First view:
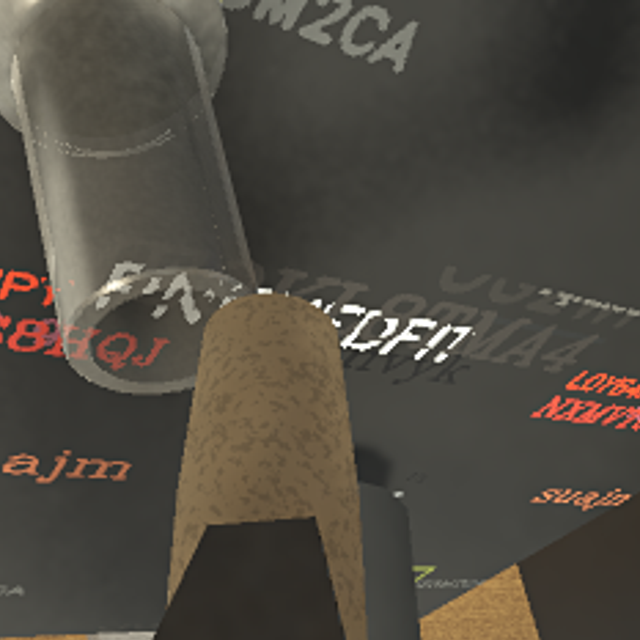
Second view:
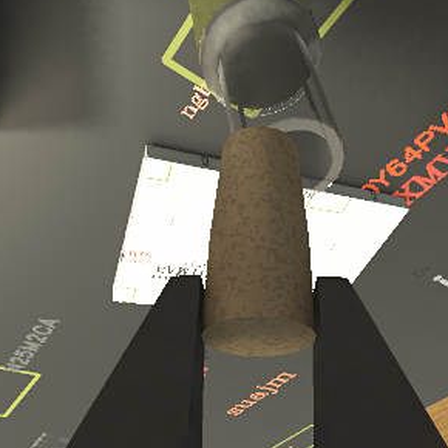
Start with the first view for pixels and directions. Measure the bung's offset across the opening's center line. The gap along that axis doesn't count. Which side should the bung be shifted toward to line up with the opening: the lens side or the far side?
the far side

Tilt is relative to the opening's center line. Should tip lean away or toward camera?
toward

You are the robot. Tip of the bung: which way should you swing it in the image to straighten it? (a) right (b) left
b

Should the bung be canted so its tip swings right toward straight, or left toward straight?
Left

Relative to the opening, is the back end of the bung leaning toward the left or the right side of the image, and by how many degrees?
Toward the left side, 13 degrees

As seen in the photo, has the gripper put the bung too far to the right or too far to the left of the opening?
It has put it too far to the right.

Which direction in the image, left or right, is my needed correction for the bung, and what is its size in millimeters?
Left, 10 mm
